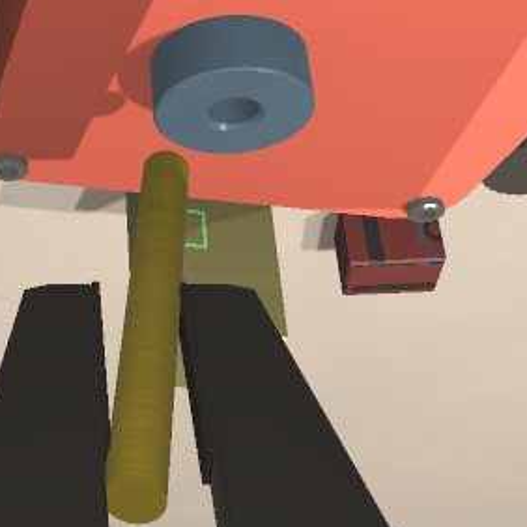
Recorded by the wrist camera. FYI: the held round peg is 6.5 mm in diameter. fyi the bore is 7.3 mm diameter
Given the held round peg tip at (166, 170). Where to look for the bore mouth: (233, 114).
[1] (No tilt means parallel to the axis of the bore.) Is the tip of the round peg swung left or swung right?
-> It's swung right.
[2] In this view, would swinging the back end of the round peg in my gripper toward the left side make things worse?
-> Yes
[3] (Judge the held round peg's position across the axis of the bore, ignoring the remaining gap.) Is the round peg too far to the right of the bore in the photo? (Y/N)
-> N
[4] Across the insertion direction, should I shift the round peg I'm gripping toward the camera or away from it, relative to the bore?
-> I should shift it toward the camera.
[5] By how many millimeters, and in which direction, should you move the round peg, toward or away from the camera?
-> 4 mm toward the camera
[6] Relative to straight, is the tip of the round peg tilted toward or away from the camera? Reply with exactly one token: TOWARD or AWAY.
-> AWAY
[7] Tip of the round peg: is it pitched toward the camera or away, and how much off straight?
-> Away, 27°
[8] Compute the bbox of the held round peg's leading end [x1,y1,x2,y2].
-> [143, 150, 189, 189]
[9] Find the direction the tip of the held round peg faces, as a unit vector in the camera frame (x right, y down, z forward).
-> [0.15, -0.46, 0.87]
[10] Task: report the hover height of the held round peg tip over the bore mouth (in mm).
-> 6
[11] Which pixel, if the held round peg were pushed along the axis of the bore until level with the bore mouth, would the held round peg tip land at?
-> (164, 136)
